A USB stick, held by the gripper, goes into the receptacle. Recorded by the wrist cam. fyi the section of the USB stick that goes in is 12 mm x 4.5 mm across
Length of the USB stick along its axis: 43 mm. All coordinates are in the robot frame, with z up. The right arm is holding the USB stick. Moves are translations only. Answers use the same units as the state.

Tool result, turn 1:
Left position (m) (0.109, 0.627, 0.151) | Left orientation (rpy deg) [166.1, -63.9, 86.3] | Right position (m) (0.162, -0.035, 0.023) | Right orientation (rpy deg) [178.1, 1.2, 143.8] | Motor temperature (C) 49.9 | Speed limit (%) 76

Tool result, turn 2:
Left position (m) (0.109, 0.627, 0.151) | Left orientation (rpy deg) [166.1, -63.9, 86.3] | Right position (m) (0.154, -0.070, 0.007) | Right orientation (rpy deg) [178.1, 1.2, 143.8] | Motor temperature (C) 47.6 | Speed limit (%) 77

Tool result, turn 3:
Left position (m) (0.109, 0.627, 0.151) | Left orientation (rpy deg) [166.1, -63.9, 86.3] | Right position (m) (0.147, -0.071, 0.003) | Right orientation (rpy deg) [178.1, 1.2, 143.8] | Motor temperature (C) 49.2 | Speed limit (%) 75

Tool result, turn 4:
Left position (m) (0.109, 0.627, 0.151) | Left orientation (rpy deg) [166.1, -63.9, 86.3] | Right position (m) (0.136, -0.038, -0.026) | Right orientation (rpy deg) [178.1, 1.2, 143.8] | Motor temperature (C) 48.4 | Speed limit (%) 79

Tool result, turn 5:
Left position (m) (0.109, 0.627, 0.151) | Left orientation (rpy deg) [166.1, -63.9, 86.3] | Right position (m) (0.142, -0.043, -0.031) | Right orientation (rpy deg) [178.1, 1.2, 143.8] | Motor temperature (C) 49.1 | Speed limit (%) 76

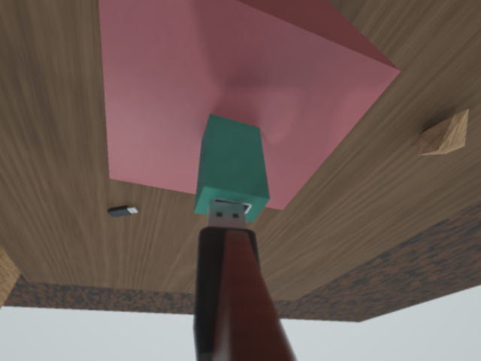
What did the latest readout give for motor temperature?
49.1 C
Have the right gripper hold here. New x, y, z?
(0.142, -0.043, -0.031)
